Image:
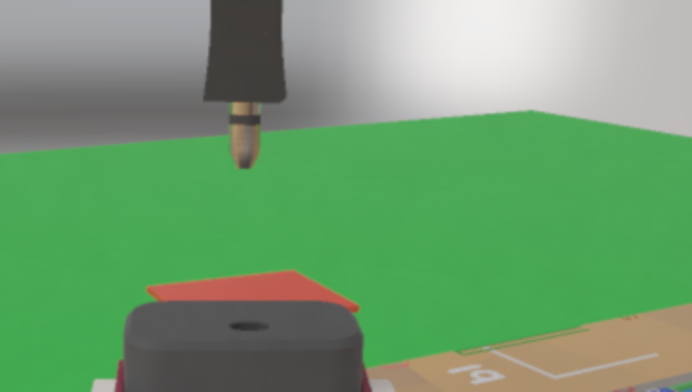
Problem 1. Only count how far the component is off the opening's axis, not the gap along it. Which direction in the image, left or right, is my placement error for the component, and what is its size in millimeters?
Left, 1.4 mm
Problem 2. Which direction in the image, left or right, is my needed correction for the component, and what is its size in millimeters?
Right, 1.4 mm
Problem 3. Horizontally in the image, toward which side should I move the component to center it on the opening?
The right.
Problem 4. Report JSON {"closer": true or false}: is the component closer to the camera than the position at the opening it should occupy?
{"closer": false}
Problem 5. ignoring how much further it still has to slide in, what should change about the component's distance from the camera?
make it closer
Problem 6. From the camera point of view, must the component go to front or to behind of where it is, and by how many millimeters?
To front, 31.6 mm
